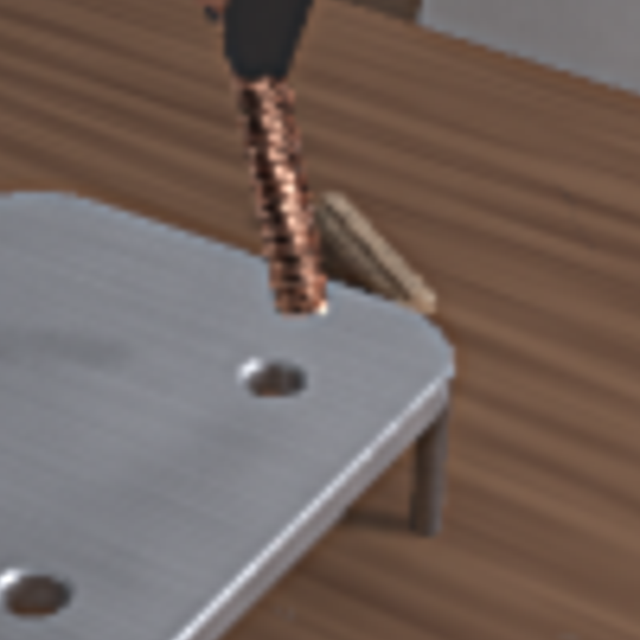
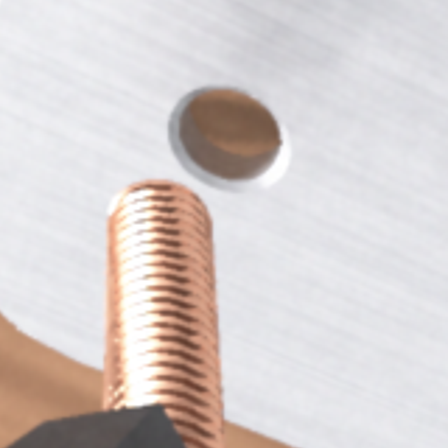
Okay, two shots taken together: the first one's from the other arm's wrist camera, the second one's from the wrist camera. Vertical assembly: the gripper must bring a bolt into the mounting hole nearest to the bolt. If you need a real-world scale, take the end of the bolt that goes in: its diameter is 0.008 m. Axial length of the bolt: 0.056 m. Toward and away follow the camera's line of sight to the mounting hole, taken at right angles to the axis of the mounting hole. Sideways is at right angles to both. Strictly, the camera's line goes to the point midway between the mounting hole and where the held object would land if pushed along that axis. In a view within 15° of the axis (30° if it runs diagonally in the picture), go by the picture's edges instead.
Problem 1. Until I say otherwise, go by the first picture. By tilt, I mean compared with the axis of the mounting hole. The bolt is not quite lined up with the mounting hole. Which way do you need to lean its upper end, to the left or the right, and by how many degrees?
To the right, 11.6°
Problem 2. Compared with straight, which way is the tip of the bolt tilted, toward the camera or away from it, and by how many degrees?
Toward the camera, 2.4°
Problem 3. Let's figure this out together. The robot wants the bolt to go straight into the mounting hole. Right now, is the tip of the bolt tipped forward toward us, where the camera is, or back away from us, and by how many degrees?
Forward toward us, 2.4 degrees.
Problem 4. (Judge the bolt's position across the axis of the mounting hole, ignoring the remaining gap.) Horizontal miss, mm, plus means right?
3.6 mm
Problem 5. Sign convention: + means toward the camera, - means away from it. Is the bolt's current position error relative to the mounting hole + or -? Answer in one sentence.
The error is -.
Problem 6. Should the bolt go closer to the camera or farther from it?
Closer
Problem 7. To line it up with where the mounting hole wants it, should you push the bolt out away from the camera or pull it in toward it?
Pull in
